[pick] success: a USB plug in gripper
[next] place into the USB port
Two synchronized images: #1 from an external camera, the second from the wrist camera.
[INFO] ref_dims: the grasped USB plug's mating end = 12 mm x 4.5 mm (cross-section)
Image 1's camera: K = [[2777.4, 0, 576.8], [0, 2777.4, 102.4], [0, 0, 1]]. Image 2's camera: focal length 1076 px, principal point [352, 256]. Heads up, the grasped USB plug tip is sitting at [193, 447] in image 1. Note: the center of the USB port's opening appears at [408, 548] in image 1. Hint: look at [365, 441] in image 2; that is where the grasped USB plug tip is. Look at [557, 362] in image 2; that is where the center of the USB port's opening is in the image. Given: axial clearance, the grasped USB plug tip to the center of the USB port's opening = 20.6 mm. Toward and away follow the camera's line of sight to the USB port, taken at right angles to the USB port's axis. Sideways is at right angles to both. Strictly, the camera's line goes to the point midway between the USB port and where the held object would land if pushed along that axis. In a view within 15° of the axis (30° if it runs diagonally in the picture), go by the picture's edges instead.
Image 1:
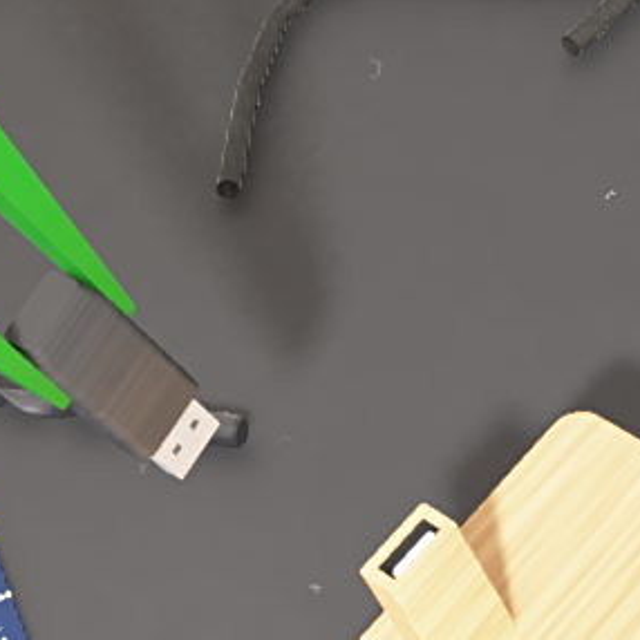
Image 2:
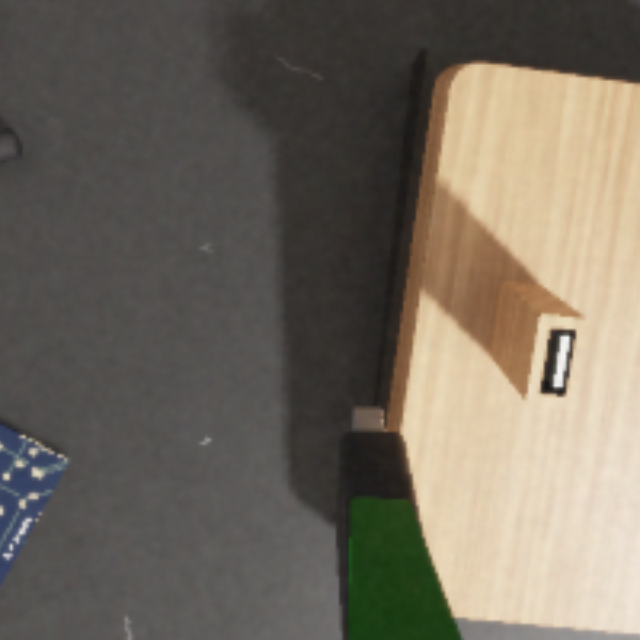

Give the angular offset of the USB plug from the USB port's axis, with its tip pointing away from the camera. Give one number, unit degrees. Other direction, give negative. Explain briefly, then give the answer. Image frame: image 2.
Tip at [365, 441]
10 mm back along its center line: [369, 473]
If it were straight, that would be at [370, 463]
The difference has a component of 8.0 px further from the camera
At about 6.38 px/mm, that's 8.0 / 6.38 = 1.3 mm
Its rear end leans asin(1.3 / 10) = 7° that way, so its tip points nearer to the camera
Final answer: -7
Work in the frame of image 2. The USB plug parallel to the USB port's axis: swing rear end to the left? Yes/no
No
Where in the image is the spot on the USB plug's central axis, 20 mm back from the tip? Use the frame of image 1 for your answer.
[135, 394]
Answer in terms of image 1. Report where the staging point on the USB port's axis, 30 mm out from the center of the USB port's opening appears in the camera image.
[348, 450]
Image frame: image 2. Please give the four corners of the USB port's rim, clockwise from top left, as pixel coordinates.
[550, 327], [576, 330], [565, 397], [539, 394]
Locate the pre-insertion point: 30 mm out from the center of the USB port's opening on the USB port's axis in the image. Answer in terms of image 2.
[608, 411]
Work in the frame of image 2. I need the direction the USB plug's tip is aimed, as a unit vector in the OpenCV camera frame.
[-0.05, -0.31, 0.95]
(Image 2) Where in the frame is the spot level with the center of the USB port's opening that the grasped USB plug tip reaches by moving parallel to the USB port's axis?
[356, 404]
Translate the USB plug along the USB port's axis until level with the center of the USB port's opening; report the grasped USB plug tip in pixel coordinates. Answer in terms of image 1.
[237, 512]
